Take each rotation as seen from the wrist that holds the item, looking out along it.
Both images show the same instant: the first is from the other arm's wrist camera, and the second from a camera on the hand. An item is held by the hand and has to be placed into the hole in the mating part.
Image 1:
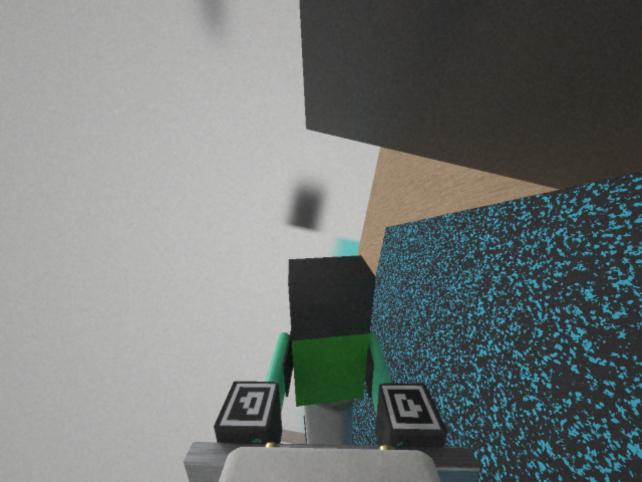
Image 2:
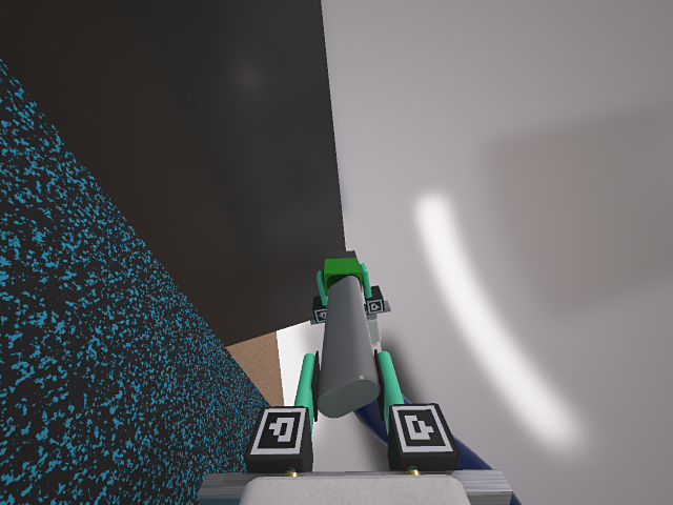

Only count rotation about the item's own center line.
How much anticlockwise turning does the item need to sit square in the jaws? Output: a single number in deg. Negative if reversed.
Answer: -31.1
